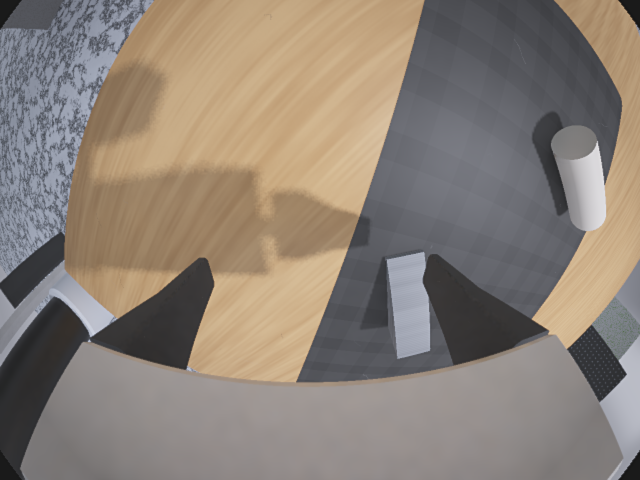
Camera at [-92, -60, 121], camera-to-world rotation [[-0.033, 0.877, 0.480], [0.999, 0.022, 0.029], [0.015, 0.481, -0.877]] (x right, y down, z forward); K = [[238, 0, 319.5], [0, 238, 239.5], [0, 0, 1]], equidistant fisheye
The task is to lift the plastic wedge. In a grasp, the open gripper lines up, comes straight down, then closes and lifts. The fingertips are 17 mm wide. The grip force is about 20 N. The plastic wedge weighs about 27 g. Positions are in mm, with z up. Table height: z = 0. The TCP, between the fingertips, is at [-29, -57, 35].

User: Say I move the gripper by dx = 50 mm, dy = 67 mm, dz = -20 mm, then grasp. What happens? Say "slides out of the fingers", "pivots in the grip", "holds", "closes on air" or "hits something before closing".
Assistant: holds

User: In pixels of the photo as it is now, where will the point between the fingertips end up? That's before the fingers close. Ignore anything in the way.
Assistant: [413, 312]

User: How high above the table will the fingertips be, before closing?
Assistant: 15 mm

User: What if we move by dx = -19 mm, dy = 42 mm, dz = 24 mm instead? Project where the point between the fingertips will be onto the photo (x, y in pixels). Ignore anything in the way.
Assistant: [438, 269]

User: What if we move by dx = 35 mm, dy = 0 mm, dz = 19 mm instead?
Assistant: [316, 352]
